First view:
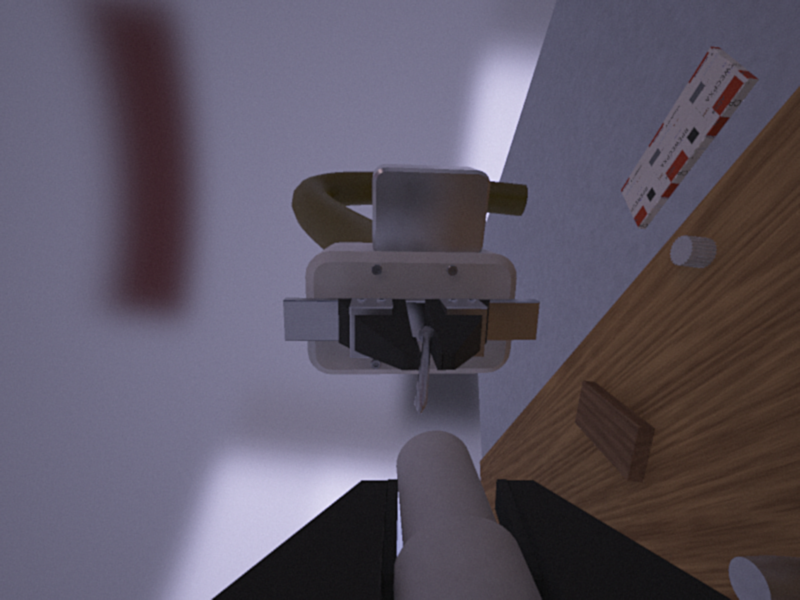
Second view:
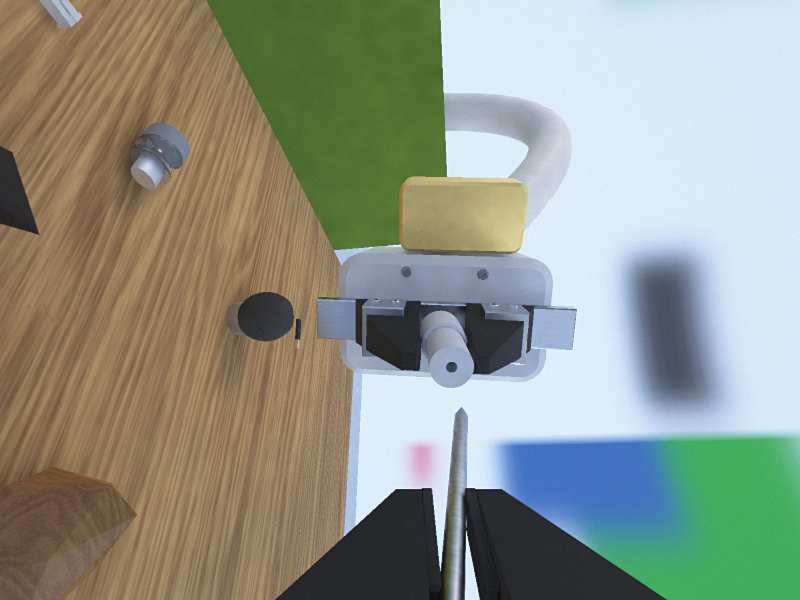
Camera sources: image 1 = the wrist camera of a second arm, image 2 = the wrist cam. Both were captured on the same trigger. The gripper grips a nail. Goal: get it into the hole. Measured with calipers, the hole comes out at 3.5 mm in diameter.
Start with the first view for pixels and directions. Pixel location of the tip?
(419, 413)
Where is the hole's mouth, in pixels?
(433, 464)
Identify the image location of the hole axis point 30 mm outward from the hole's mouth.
(416, 388)
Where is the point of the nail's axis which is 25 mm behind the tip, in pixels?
(424, 368)
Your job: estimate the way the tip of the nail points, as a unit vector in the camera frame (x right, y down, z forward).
[-0.09, 0.24, -0.97]
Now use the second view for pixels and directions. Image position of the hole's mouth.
(451, 367)
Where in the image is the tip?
(461, 407)
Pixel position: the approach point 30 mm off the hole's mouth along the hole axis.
(467, 418)
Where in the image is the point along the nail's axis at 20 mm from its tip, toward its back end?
(459, 453)
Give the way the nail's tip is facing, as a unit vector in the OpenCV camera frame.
[0.17, -0.16, 0.97]
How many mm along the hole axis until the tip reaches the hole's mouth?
21.3 mm
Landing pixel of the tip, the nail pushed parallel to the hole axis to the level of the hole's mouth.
(451, 373)
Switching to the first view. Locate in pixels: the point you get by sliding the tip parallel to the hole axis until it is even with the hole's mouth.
(433, 474)
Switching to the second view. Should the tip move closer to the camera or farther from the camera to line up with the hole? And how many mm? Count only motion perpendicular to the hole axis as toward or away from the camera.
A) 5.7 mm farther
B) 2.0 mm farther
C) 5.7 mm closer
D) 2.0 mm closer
D
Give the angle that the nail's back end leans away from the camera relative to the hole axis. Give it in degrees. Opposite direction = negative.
-5
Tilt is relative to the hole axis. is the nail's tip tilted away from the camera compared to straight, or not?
yes
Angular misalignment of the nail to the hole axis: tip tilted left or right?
right
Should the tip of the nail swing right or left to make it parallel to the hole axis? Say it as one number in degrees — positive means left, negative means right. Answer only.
9
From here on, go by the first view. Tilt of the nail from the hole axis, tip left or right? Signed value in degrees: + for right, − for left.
-10
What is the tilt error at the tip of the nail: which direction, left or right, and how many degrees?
Left, 10°
